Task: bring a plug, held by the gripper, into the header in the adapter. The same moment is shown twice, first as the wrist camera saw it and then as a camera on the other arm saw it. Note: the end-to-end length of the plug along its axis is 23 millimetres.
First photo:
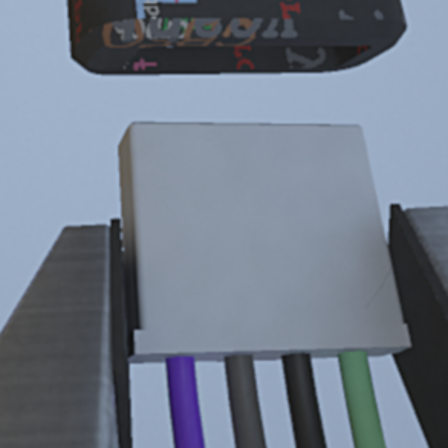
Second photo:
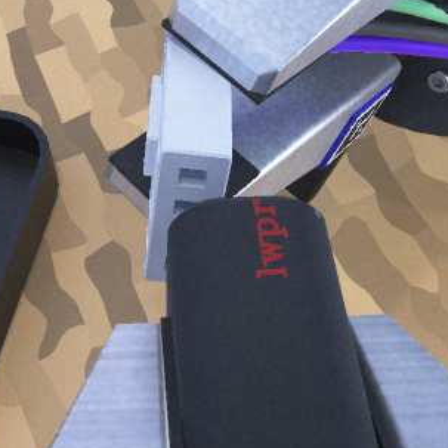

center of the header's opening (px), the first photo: (247, 57)
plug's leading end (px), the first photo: (238, 134)
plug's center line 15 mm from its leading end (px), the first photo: (256, 274)
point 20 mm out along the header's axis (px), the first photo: (277, 246)
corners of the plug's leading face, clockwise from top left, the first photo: (129, 120), (364, 123), (336, 147), (116, 145)
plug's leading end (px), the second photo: (184, 224)
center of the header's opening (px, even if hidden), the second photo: (234, 276)
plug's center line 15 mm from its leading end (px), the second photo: (187, 135)
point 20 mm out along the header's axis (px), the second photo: (216, 143)
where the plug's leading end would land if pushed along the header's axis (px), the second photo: (189, 278)
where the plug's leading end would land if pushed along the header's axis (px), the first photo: (229, 71)
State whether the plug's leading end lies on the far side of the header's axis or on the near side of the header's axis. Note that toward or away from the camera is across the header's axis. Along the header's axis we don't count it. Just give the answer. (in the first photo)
far side
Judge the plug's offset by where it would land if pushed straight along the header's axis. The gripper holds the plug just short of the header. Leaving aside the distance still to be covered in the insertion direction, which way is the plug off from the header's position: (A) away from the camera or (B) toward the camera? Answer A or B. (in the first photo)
A
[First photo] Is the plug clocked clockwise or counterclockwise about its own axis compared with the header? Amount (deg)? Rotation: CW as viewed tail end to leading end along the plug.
4.9° counterclockwise
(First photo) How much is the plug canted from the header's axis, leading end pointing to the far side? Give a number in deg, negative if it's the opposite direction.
7.4
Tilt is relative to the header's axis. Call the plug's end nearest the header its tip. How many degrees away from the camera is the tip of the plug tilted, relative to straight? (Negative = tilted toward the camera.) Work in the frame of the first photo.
7.4°
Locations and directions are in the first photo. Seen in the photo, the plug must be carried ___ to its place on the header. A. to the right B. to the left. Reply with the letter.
A
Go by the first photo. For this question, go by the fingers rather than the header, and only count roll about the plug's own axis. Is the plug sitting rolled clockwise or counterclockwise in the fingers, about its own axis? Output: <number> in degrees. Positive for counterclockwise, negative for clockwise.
-11.4
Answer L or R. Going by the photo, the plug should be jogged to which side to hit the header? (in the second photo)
R
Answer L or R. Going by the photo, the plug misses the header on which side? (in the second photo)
L
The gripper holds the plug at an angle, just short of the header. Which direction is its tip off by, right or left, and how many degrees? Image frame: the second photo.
Left, 5.9 degrees
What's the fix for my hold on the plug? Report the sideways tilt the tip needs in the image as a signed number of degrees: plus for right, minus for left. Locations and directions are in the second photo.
5.9°
